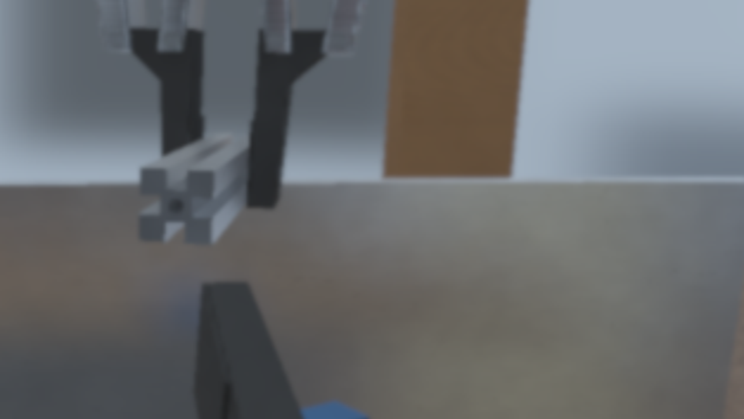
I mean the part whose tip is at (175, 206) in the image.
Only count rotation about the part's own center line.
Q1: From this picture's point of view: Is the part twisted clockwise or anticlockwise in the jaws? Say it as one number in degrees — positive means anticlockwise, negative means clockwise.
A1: 0
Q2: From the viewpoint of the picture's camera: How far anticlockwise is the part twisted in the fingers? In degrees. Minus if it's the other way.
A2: 0
